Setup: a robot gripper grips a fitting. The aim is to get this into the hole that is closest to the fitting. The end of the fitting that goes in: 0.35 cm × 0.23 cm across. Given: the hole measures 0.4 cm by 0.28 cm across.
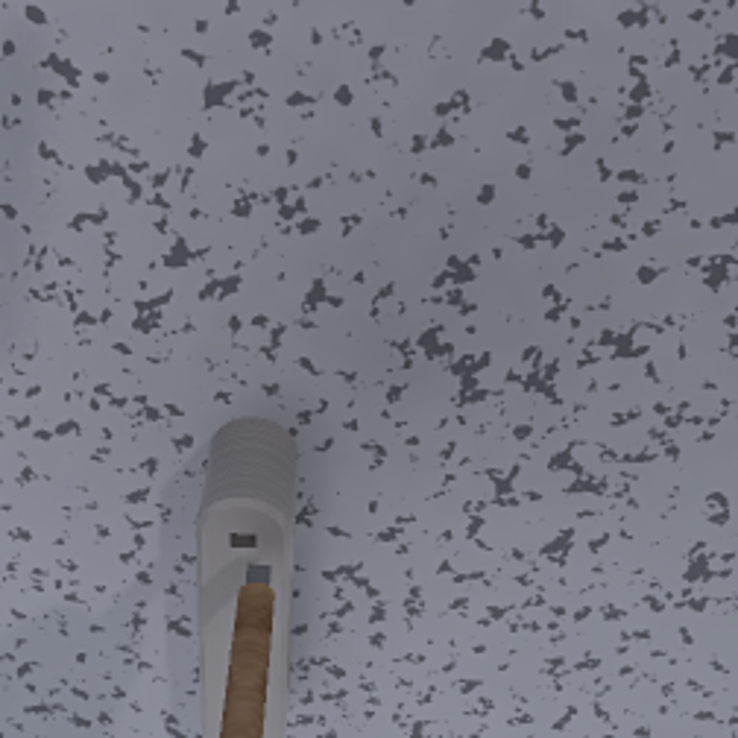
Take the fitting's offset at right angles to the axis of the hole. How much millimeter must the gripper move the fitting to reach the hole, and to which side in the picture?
3.0 mm to the left
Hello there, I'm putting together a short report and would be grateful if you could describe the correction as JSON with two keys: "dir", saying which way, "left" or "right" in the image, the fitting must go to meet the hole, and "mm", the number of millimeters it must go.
{"dir": "left", "mm": 3.0}
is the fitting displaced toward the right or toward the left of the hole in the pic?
toward the right
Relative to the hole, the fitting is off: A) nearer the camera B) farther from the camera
B
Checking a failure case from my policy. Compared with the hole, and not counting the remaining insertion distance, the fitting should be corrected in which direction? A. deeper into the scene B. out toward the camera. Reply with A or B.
B
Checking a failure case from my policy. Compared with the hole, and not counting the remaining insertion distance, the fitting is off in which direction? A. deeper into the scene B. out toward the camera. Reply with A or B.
A
